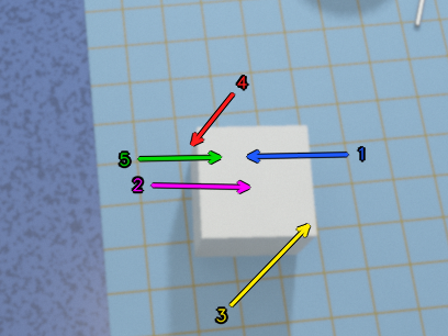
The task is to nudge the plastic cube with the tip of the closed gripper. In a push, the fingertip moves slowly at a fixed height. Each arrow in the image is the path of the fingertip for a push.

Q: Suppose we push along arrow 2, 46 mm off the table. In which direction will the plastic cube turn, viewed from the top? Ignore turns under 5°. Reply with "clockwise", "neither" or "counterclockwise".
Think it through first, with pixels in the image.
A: The push goes from [153, 185] to [248, 187].
In the image, it goes mostly right.
The center of mass is at [248, 193]. Projected to the push's height, it's at [251, 187].
The push's line passes through the center of mass.
Pushing right, through the center of mass, slides it with almost no turn.
Answer: neither
